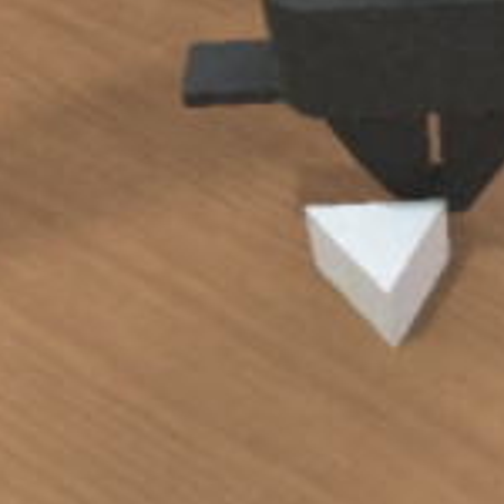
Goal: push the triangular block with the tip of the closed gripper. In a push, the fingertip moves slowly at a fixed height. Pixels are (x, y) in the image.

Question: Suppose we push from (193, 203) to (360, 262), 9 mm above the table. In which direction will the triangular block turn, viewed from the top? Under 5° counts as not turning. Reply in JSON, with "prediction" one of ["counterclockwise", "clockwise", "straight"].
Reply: {"prediction": "straight"}
